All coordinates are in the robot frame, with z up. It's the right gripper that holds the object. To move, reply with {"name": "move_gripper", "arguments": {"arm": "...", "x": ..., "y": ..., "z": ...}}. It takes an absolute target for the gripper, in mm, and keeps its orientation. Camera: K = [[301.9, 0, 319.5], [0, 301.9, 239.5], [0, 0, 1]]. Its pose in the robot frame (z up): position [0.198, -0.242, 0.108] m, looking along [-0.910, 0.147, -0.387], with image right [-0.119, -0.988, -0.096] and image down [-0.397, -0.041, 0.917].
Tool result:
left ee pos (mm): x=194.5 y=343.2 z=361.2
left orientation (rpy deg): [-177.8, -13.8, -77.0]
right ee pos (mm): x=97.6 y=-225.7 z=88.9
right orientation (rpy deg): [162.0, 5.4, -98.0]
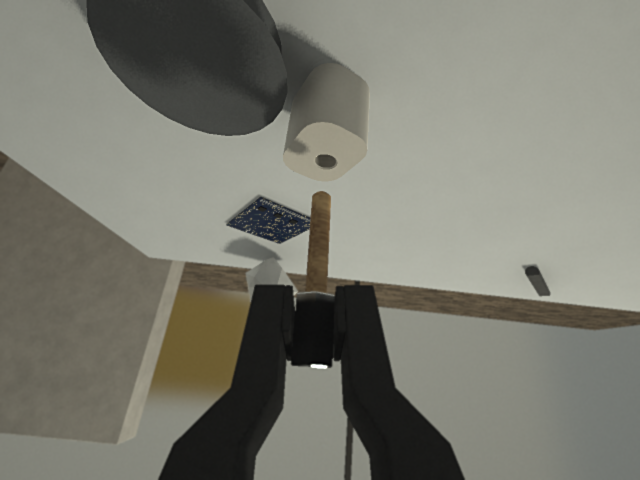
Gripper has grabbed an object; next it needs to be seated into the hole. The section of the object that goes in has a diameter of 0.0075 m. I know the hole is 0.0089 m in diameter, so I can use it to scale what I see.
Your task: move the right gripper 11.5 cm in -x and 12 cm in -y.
{"name": "move_gripper", "arguments": {"arm": "right", "x": -17.4, "y": -345.7, "z": 88.9}}

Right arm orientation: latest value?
[162.0, 5.4, -98.0]

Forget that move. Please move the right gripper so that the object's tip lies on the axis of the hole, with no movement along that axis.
{"name": "move_gripper", "arguments": {"arm": "right", "x": 97.1, "y": -225.6, "z": 88.9}}
